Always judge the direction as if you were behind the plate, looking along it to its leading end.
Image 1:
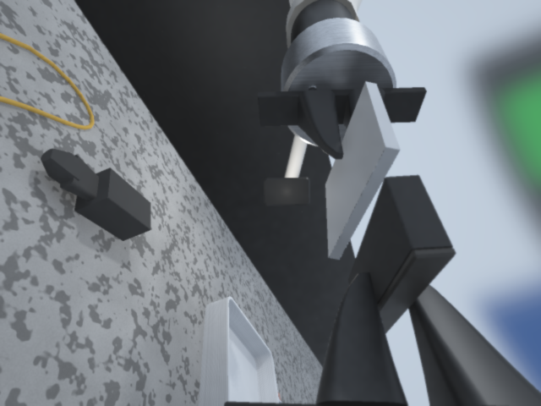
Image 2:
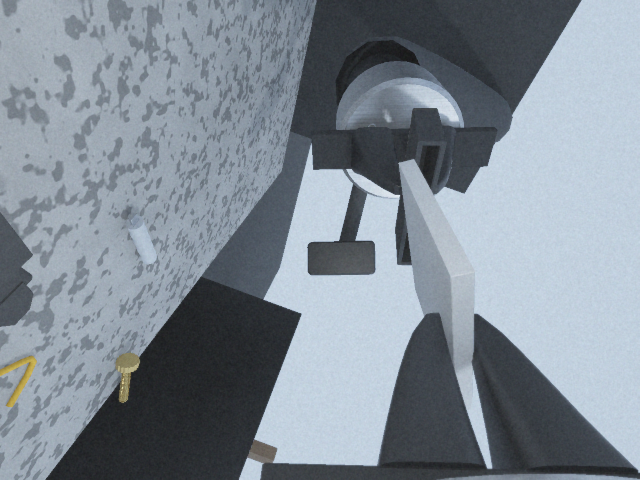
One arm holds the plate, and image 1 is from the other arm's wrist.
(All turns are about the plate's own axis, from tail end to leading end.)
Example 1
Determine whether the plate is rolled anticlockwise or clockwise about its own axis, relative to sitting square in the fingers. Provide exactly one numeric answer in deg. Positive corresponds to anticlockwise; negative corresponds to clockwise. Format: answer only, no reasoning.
+12.3
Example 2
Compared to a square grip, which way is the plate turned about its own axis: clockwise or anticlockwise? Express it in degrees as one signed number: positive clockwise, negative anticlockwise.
-12.3
